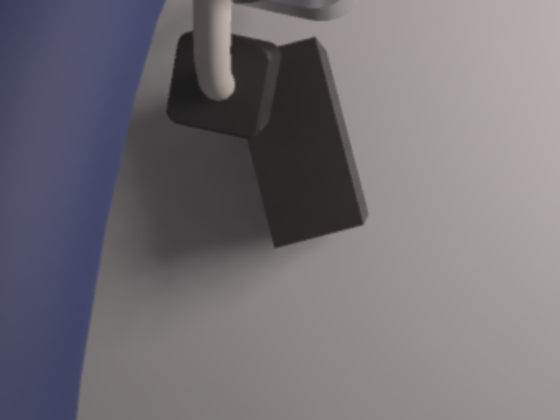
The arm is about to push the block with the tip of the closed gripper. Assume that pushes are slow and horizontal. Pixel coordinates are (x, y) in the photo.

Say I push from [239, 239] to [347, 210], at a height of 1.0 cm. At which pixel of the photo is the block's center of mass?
[302, 142]

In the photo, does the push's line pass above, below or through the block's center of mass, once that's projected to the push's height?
Below it

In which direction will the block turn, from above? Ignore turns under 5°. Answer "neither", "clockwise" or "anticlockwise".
anticlockwise
